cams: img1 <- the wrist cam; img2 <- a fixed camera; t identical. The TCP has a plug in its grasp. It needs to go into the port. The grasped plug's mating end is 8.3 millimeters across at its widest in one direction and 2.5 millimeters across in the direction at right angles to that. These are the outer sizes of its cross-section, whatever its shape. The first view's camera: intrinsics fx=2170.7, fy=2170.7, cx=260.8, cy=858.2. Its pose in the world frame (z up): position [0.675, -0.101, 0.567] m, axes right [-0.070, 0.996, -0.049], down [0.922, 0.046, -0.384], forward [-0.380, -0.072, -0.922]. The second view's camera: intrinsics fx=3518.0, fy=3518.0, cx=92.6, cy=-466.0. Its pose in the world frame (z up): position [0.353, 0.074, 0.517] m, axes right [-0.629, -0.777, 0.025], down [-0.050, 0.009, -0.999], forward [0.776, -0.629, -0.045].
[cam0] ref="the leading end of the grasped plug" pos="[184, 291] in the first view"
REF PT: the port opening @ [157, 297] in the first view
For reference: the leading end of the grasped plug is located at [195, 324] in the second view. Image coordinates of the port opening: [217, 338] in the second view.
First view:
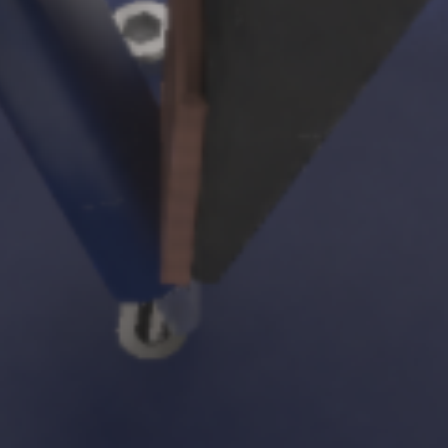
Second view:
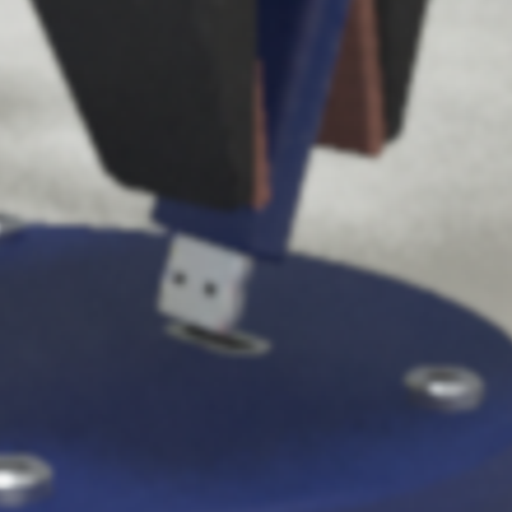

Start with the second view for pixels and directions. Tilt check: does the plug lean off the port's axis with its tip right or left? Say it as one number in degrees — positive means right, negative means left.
-13

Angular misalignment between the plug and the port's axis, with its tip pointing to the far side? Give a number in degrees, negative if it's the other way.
-9

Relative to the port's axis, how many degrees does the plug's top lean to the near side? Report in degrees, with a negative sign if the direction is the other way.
-9

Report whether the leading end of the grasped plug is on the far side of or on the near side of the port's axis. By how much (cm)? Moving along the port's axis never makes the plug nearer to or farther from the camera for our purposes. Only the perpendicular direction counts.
Near side, 0.11 cm

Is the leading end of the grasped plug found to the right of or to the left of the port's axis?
Left

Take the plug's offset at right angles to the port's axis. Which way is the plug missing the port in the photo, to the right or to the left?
It's missing it to the left.

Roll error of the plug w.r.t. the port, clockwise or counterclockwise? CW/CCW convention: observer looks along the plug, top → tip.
Counterclockwise
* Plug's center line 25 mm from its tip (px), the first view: [49, 43]
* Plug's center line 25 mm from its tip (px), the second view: [266, 35]
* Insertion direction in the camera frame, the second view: [-0.02, 1.00, 0.04]
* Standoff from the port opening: 0.14 cm
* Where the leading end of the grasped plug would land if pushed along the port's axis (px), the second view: [194, 340]
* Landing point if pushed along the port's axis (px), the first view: [186, 303]
